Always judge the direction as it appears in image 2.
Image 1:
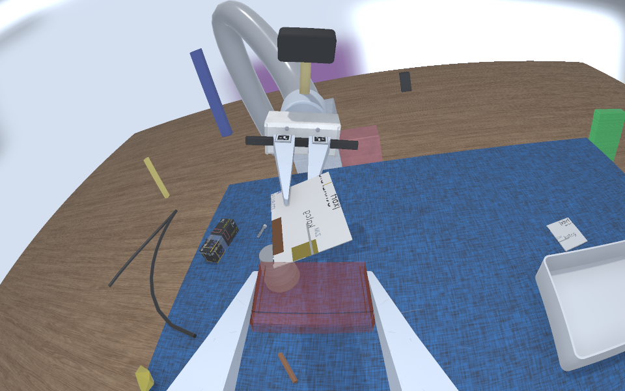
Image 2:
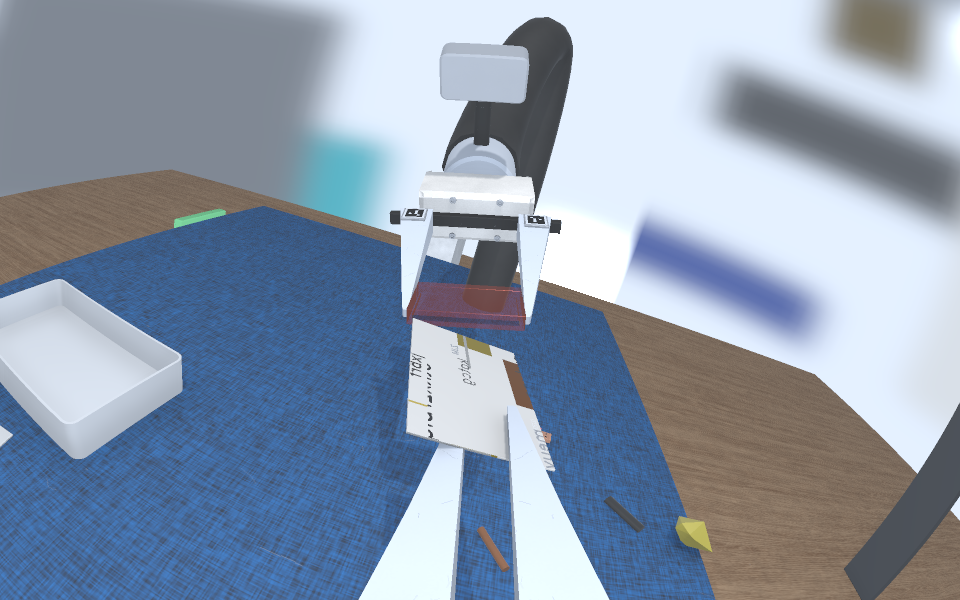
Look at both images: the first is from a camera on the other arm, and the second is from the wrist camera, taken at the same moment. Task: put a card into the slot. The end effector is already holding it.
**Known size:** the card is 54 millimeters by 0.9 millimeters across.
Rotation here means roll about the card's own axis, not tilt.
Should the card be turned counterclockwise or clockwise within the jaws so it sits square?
Counterclockwise
